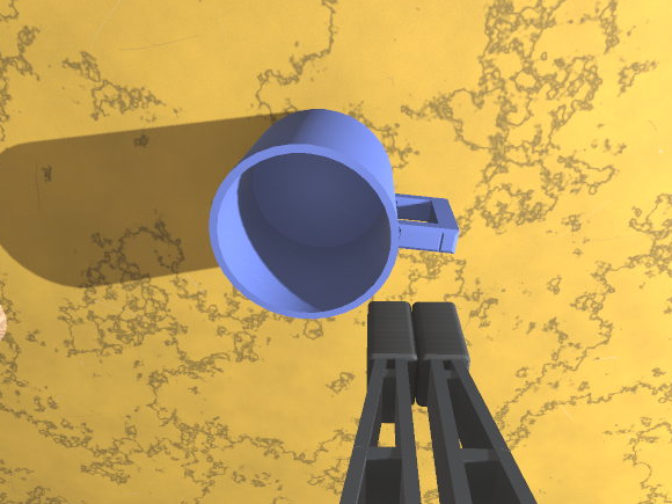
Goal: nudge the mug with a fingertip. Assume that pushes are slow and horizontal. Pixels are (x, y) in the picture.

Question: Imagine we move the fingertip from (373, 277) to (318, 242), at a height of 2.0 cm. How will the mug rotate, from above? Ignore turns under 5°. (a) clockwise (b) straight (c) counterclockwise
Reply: a
